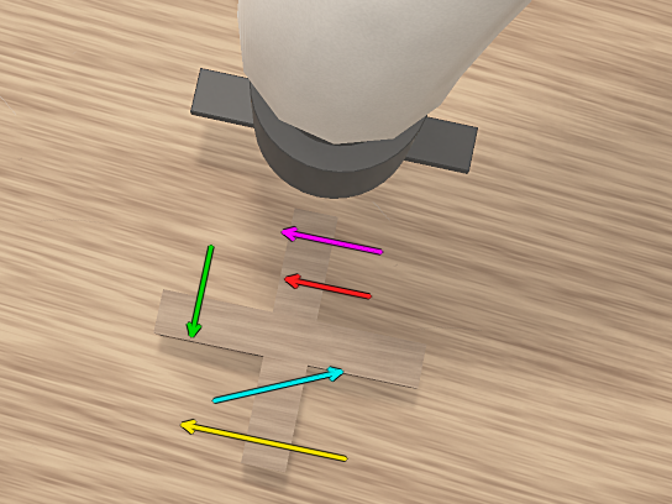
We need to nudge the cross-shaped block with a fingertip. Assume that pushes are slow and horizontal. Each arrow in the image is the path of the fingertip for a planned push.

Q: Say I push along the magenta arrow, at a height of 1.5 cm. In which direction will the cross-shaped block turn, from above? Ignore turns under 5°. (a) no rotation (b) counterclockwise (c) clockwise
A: b
